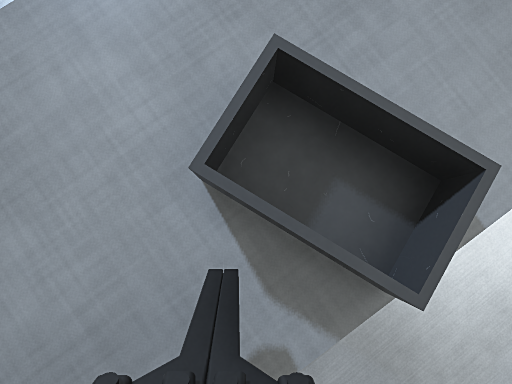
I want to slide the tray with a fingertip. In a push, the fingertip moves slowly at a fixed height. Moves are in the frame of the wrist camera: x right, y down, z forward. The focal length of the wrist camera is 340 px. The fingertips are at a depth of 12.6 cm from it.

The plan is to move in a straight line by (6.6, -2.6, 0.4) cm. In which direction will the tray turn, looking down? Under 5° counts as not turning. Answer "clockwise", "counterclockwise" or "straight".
counterclockwise
